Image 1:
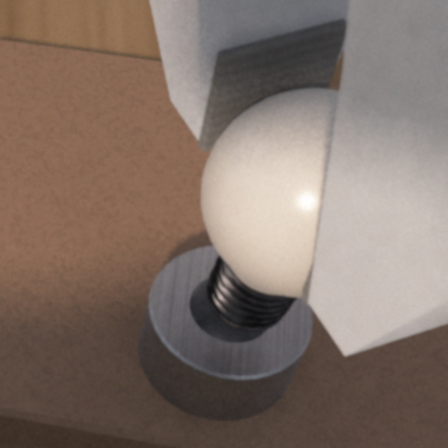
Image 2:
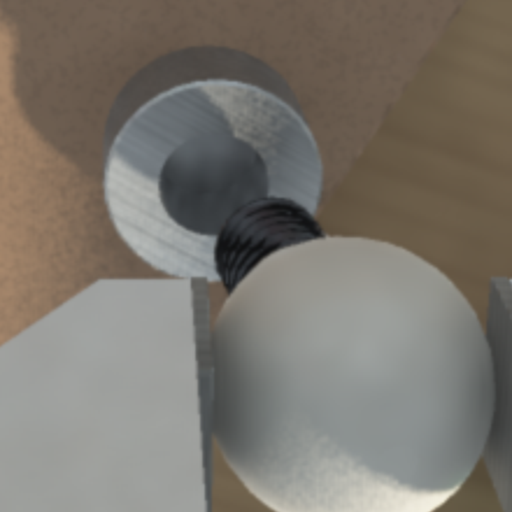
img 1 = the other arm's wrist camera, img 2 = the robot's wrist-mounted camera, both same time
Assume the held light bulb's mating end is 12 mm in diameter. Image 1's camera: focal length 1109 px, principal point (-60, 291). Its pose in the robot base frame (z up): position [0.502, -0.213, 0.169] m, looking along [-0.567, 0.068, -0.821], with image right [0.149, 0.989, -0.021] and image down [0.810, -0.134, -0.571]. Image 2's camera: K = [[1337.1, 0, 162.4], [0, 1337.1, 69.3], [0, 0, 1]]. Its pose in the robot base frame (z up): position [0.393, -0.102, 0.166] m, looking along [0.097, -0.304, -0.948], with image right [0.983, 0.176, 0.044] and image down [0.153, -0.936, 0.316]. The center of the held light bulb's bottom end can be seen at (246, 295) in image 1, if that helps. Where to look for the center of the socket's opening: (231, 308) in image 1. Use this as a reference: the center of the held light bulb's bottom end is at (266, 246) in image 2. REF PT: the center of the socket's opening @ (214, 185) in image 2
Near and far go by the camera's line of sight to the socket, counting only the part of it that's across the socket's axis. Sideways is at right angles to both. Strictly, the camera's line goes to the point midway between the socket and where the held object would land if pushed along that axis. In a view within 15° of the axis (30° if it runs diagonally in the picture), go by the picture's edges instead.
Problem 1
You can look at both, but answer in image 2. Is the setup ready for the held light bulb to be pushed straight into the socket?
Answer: Not yet. Swing the held light bulb's tail end 8° left, pivoting on its leading end. Shift the held light bulb 4.0 mm left and 3.4 mm toward the camera. Then guide it straight in.
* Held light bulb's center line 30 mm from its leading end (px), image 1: (316, 179)
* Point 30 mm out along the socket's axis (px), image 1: (276, 177)
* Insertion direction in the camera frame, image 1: [0.02, 0.57, 0.82]
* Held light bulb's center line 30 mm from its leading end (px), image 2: (359, 402)
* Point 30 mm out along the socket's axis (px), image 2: (240, 317)
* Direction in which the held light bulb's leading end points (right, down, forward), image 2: [-0.19, -0.31, 0.93]
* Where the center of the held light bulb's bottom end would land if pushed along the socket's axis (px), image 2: (255, 204)
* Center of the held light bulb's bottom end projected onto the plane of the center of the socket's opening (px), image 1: (231, 337)
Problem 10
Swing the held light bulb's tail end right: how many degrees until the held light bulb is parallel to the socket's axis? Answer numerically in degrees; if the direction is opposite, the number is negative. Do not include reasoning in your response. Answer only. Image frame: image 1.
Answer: -6
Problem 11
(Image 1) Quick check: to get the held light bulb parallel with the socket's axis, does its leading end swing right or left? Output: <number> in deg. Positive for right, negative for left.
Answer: 6
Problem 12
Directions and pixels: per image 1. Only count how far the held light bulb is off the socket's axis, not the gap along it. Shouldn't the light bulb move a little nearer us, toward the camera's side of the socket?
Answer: No
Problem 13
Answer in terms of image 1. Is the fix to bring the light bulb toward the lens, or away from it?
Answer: Away from the lens, 5.1 mm.
